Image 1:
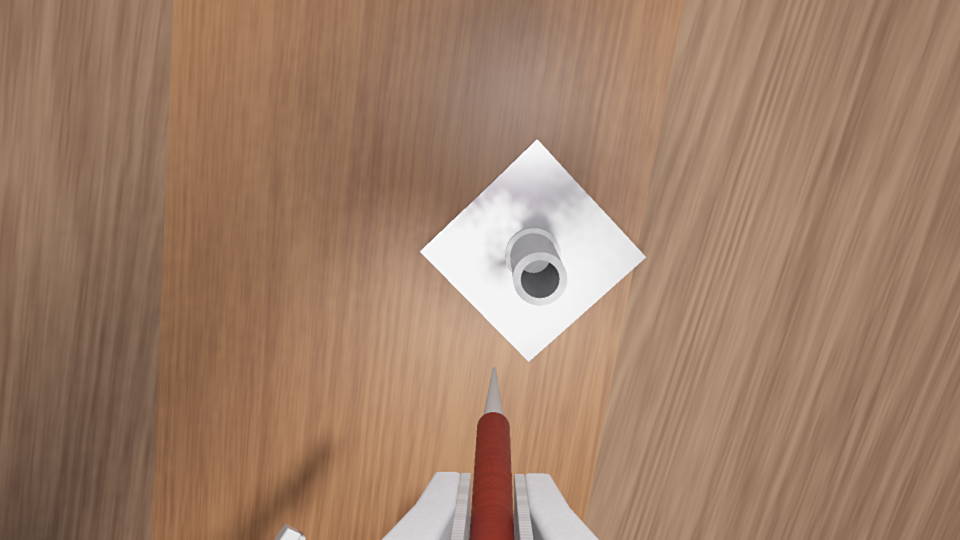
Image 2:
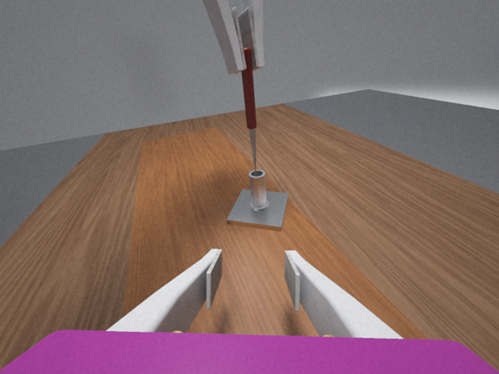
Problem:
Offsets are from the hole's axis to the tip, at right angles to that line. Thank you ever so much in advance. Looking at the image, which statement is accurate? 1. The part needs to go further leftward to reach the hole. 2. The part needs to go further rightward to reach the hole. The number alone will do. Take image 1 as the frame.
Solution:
2
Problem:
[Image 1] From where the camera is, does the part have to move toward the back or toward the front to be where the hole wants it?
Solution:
front
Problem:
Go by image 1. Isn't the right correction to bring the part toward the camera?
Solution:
Yes
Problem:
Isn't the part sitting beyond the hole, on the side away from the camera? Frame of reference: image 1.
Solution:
Yes
